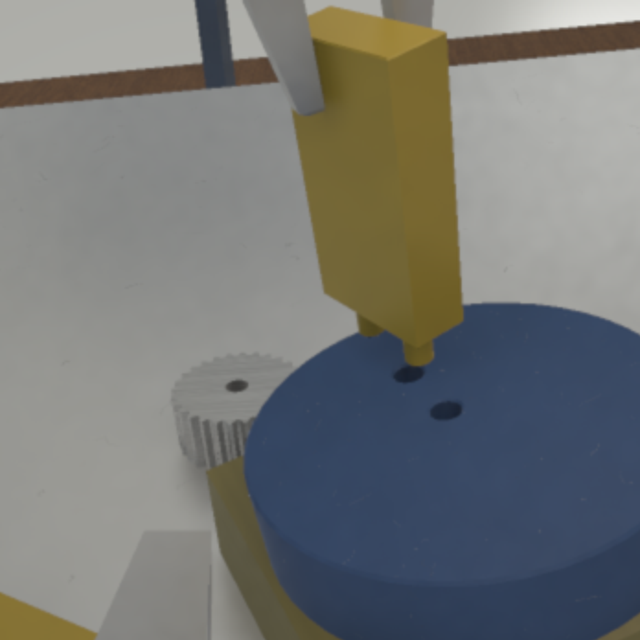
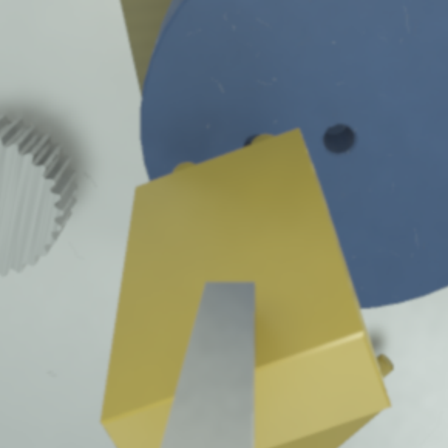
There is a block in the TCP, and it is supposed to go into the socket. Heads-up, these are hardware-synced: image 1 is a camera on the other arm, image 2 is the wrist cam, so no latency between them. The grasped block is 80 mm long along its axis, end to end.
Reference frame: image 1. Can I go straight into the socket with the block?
Not yet. Swing the block's rear end 3° further from the camera, pivoting on its leading end. Twist it 12° clockwise, as seen from its rear end. Shift the block 6 mm to the right and 17 mm nearer to the camera. Then slide it straight in.

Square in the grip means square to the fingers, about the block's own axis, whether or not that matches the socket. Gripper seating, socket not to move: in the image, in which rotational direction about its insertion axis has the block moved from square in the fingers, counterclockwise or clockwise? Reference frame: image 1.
Counterclockwise
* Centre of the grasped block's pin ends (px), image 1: [395, 344]
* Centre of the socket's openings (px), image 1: [426, 390]
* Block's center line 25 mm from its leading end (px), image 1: [385, 262]
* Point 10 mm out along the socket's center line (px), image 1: [421, 357]
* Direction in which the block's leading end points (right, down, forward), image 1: [0.21, 0.71, 0.67]
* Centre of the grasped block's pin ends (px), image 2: [226, 161]
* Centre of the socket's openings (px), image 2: [298, 145]
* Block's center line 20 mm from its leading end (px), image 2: [230, 202]
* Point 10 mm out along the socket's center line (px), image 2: [302, 164]
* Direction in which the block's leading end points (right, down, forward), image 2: [-0.10, -0.42, 0.90]
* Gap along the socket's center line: 5 mm
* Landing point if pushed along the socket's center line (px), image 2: [226, 152]
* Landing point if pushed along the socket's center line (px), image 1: [397, 358]

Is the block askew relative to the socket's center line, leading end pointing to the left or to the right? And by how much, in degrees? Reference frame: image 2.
3° left

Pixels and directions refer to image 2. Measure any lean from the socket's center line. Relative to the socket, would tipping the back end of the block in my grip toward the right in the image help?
No
